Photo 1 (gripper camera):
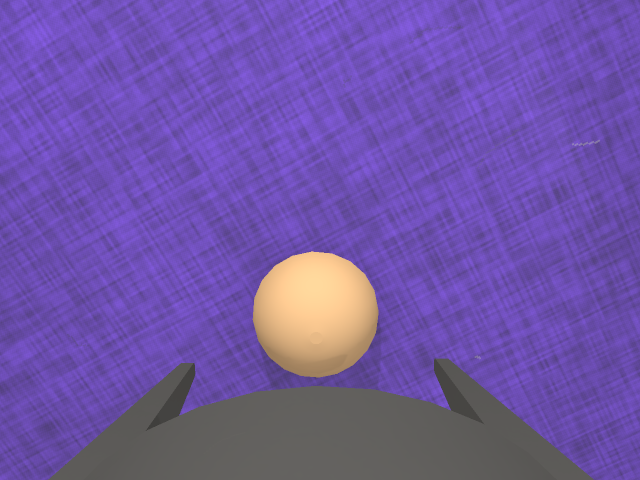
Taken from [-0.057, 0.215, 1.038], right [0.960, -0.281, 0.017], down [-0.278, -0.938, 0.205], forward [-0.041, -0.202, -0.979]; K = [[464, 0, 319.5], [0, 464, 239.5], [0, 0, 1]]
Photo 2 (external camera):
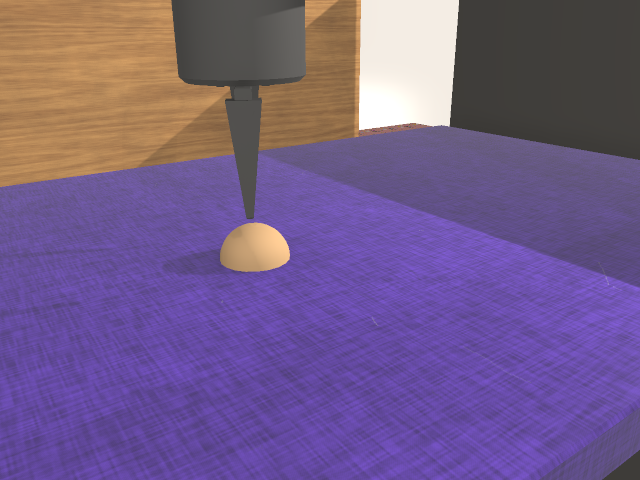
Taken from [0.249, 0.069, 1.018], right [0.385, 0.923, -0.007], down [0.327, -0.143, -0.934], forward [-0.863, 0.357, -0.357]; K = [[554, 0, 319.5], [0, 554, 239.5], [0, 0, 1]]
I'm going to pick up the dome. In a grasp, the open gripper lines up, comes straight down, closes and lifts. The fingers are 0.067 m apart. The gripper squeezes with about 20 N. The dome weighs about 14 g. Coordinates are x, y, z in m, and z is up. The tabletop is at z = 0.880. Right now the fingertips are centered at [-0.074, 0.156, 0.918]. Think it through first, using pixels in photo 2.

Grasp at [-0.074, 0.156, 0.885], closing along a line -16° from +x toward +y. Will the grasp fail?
Open fingertips: [252, 231] and [253, 270]
Their height above the table: 0.005 m
Way in: clear.
The fingers overlap it by 0.017 m from their tips.
Width at the pads: 0.043 m
Once gripped, the pads press on it about 15° from head-on.
Weight: about 14 g
Center of mass: [254, 245], 0.002 m horizontally from the middle of where it's gripped
The pads can hold that.
Answer: No
